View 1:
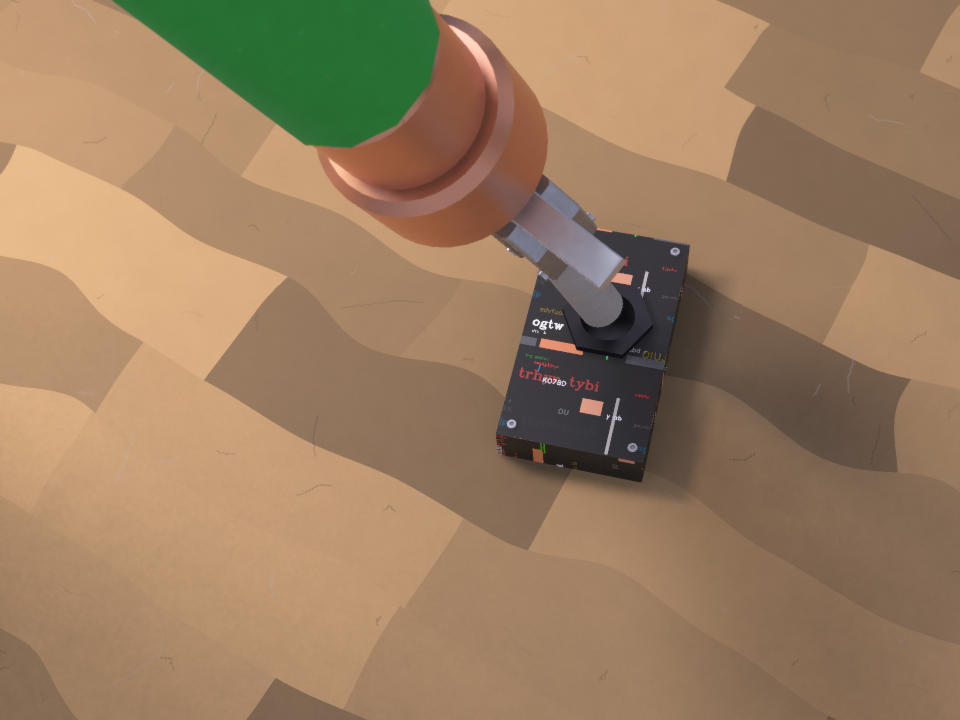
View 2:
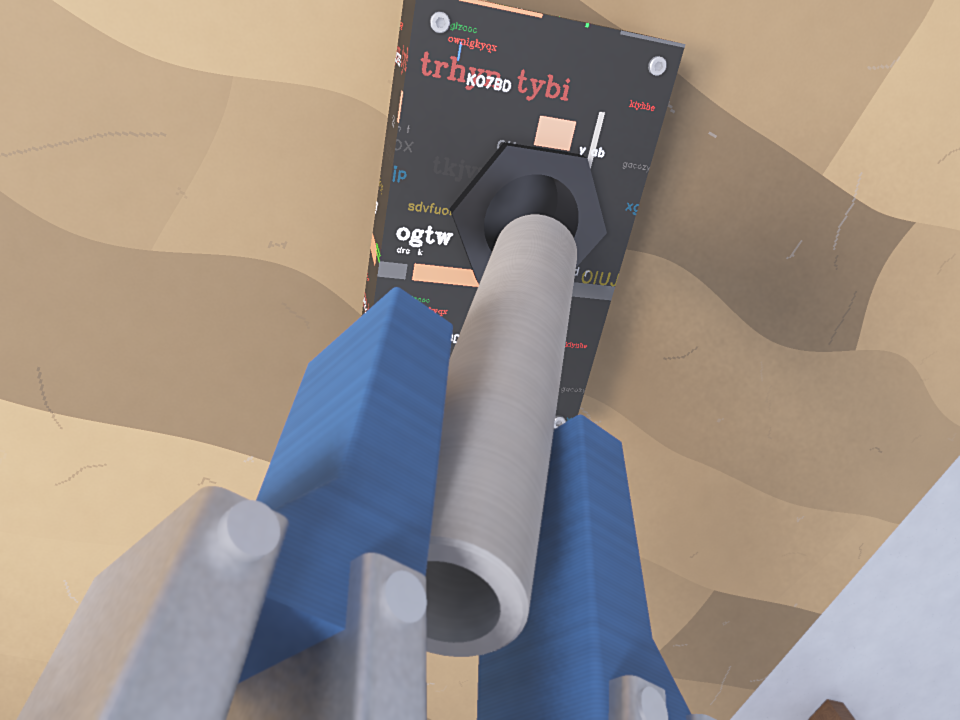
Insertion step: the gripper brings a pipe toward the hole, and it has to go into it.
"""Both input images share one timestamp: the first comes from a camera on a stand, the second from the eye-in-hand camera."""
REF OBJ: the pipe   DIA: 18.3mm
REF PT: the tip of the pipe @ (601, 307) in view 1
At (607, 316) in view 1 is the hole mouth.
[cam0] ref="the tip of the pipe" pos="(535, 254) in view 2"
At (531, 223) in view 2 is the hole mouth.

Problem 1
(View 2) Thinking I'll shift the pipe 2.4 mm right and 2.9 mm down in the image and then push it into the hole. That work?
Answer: No. That move goes the wrong way. Swing the pipe's back end 21 deg right, pivoting on its tip. Shift the pipe 2.4 mm right and 2.9 mm up in the image. Then guide it straight in.
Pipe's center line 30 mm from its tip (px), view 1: (574, 273)
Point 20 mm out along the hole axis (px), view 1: (608, 291)
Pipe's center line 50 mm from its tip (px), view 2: (505, 368)
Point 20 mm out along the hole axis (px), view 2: (557, 252)
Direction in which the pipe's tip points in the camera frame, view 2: [0.16, -0.50, 0.85]
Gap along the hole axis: 12.4 mm
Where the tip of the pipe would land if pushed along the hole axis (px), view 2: (521, 235)
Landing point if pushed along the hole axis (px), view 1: (601, 322)

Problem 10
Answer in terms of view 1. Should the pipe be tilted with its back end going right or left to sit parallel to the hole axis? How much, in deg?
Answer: Right, 21 deg

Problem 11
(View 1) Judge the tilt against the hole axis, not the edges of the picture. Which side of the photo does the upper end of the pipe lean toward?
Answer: The left.
